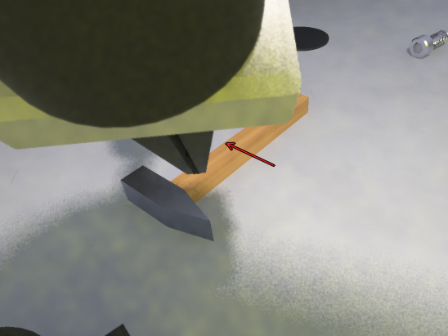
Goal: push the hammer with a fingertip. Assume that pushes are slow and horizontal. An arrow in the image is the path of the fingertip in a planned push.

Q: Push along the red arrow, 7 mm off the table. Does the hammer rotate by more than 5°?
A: Yes
